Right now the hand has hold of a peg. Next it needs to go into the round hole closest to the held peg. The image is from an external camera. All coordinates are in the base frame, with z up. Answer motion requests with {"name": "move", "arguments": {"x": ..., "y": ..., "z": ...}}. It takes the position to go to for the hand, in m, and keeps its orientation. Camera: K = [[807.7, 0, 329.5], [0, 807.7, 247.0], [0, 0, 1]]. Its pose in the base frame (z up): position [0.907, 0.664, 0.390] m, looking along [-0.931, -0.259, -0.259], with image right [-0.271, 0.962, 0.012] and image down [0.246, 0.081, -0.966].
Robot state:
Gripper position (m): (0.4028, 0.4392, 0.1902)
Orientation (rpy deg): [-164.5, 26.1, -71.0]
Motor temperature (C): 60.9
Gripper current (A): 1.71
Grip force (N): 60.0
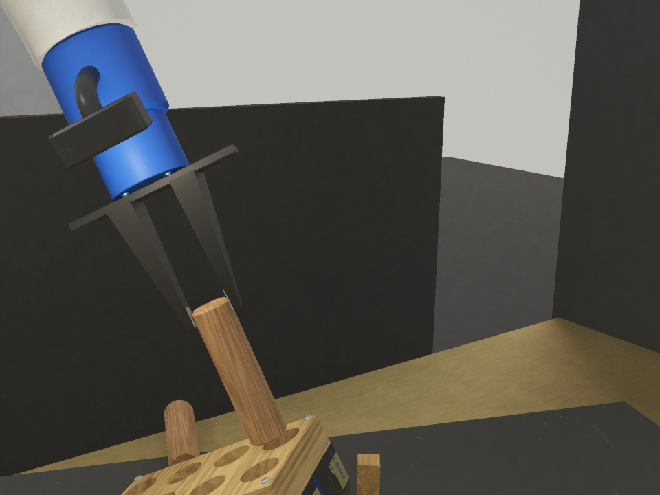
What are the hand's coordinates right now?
(0.4028, 0.4392, 0.1902)
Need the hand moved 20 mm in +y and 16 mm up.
{"name": "move", "arguments": {"x": 0.4028, "y": 0.4592, "z": 0.2062}}
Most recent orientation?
[-164.5, 26.1, -71.0]
